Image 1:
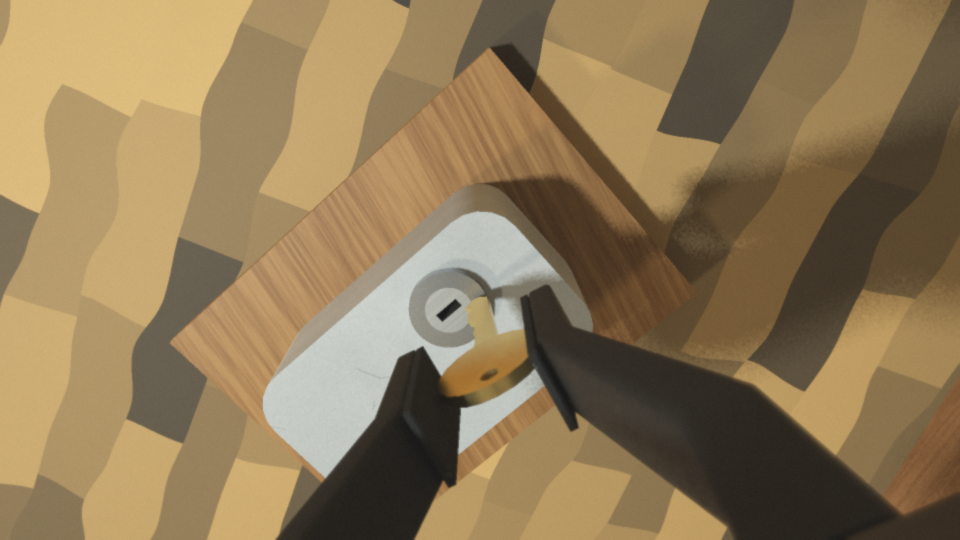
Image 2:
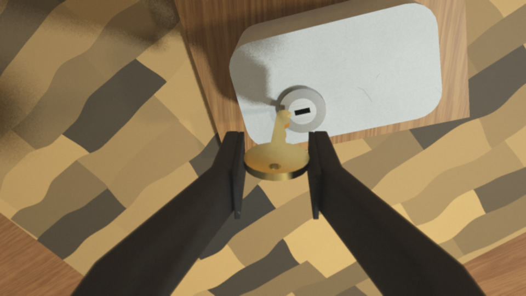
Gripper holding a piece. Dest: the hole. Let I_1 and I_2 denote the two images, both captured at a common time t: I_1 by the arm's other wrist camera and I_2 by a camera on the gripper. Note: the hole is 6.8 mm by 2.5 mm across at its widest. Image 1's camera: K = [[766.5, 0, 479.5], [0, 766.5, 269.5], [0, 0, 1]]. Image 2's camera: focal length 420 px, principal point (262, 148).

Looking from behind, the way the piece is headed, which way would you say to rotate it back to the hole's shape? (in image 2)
Counterclockwise.
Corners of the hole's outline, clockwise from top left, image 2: (294, 110), (309, 107), (310, 112), (295, 115)
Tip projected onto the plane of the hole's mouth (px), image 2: (284, 109)
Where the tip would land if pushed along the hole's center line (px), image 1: (476, 299)
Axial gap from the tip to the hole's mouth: 2 mm

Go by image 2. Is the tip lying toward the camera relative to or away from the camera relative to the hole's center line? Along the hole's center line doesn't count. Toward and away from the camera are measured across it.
Toward
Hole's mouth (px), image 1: (448, 310)
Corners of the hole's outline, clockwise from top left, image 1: (435, 315), (455, 298), (462, 305), (442, 322)

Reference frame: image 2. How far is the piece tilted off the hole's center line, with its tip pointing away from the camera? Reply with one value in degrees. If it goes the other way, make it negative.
0
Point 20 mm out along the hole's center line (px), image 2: (303, 130)
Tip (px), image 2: (284, 111)
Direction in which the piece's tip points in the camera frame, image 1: [-0.06, -0.26, 0.96]

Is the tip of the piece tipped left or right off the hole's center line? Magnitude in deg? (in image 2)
3° right

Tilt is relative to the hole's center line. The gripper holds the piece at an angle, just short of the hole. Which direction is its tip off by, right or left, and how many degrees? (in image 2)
Right, 3 degrees
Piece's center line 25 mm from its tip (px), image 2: (280, 137)
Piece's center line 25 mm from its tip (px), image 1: (483, 336)
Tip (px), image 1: (476, 301)
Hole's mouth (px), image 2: (302, 111)

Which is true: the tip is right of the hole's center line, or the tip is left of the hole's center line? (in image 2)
Left
